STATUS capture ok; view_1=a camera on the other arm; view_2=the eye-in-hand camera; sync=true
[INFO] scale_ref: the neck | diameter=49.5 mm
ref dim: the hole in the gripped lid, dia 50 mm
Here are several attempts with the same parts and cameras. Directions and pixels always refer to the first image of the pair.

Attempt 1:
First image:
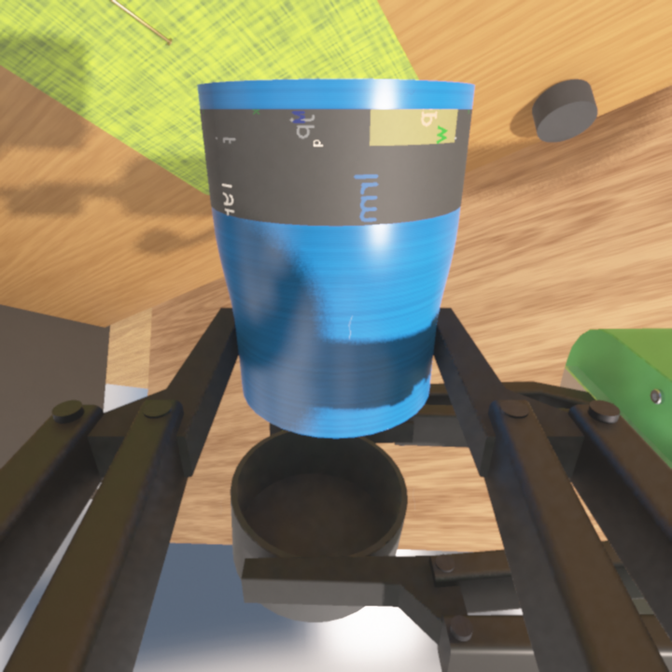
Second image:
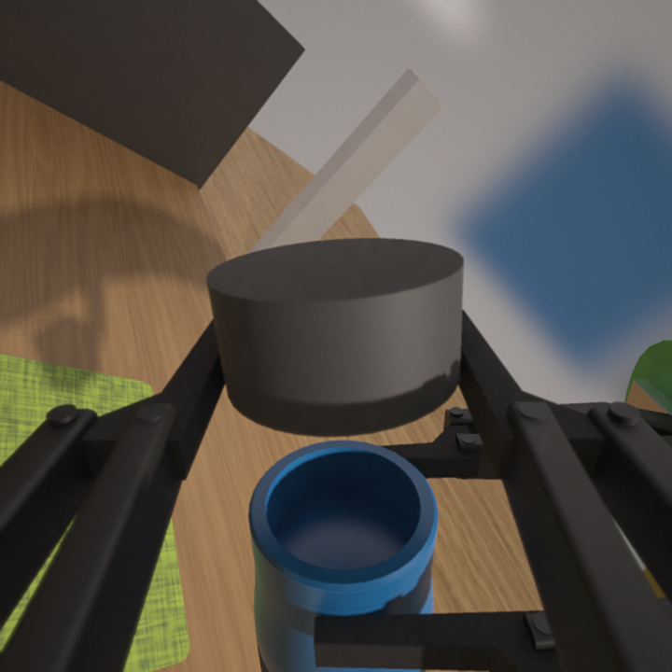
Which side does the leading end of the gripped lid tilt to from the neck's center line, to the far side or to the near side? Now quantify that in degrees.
4° to the near side
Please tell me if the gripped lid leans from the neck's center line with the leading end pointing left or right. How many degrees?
5° right

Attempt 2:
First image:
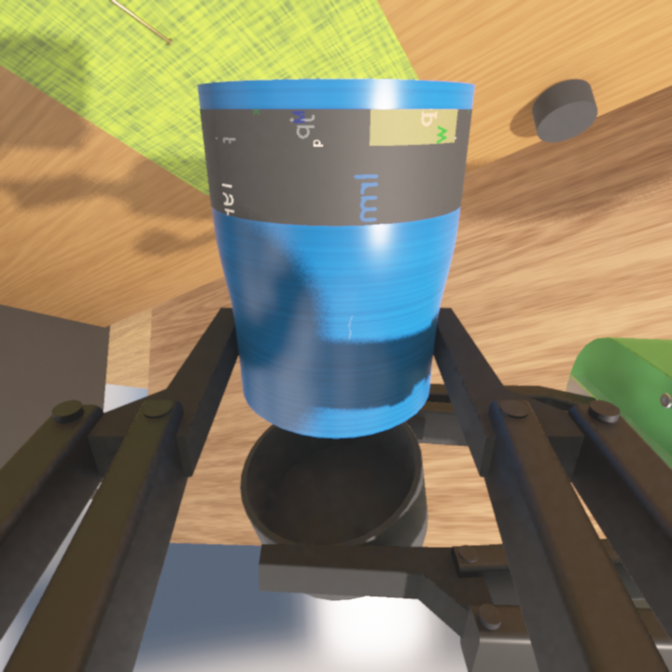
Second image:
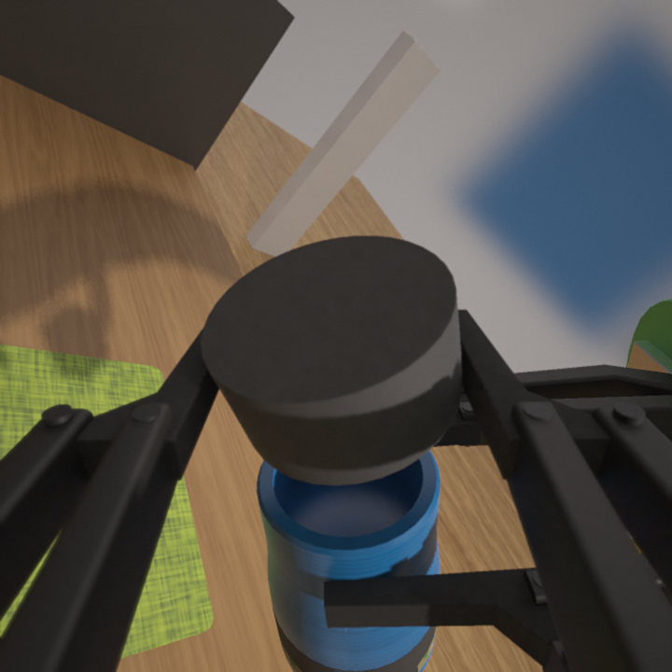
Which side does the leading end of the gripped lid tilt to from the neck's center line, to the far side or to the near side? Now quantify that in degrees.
10° to the near side
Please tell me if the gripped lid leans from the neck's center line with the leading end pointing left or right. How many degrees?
10° left

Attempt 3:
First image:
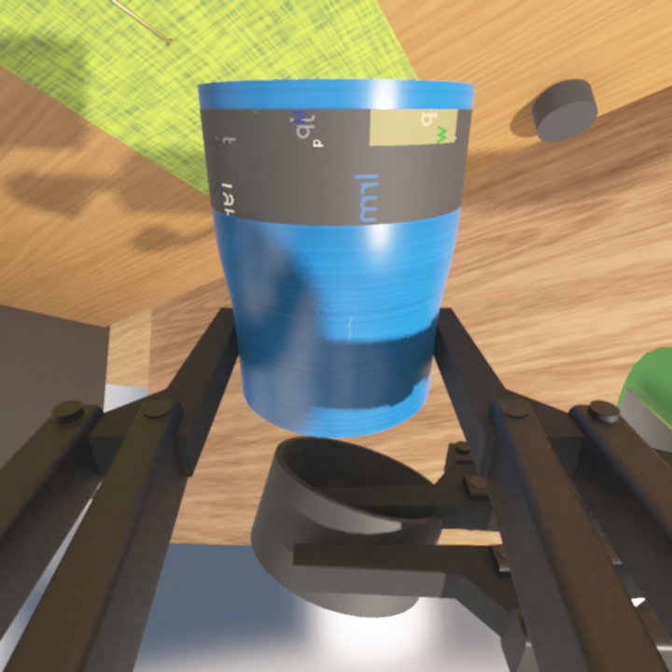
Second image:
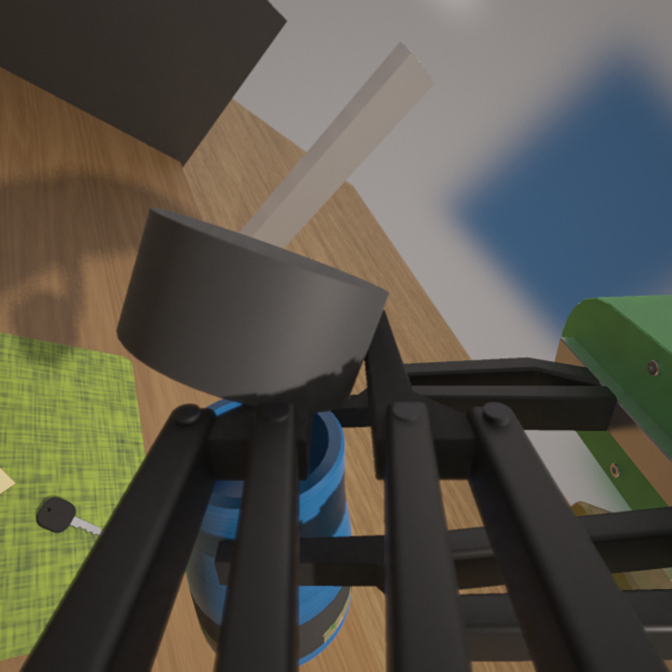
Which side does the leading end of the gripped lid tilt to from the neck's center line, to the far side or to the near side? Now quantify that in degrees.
22° to the far side
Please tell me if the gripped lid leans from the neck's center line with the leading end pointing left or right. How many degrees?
16° right

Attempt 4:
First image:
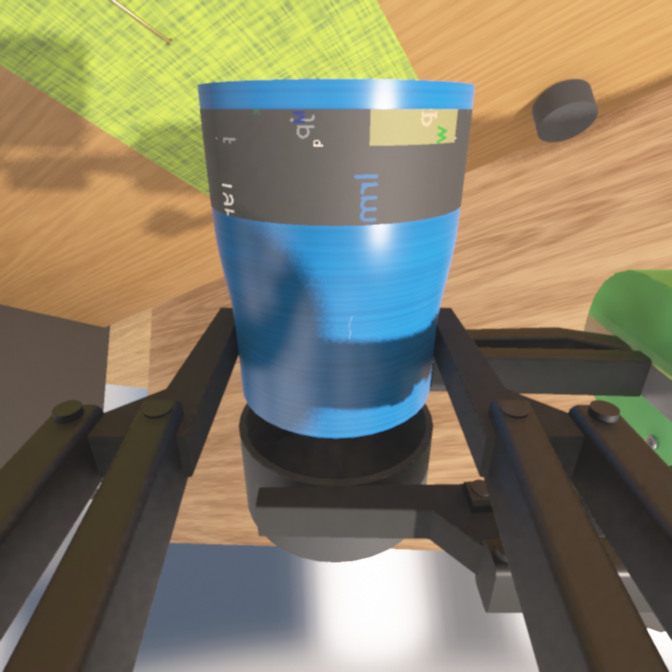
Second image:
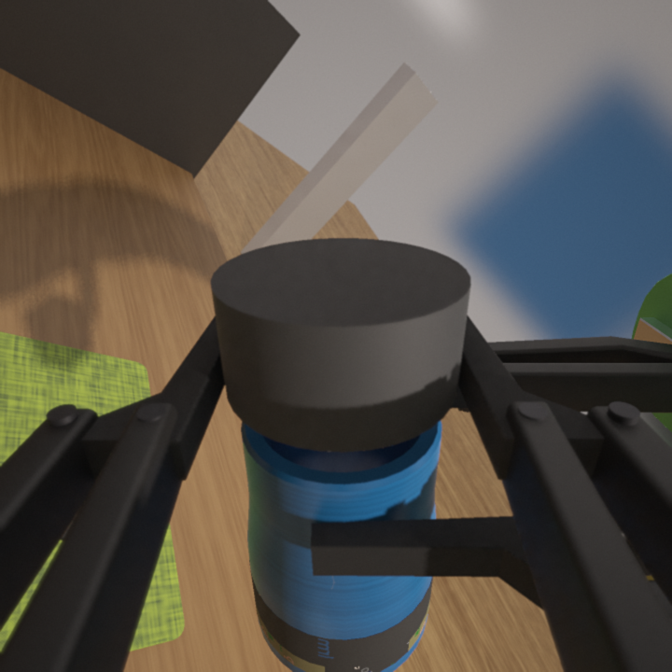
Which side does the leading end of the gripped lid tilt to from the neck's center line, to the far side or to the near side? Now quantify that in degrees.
0°
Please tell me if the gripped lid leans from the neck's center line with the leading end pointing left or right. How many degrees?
0°
